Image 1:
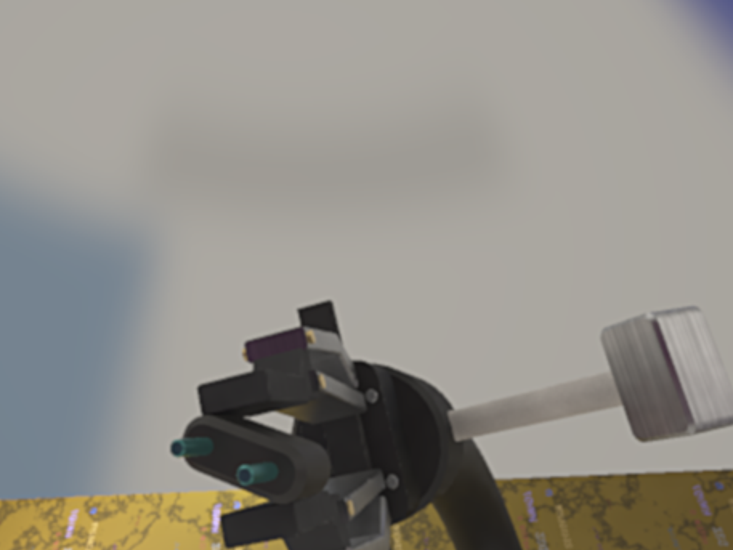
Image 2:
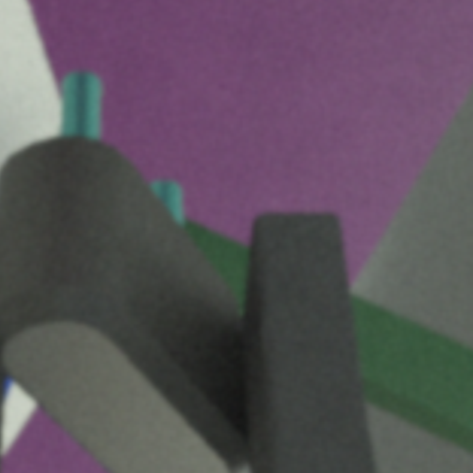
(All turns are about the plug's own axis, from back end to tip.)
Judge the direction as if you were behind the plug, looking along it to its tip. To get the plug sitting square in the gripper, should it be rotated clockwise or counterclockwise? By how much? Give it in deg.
30.2 deg clockwise

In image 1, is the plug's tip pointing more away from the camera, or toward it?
Toward

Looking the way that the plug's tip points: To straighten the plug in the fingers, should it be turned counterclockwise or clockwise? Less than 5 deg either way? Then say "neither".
Clockwise

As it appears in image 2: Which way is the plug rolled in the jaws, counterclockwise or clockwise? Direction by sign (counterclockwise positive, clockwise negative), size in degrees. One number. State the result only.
30.2

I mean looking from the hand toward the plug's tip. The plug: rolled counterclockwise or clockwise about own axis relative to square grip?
Counterclockwise
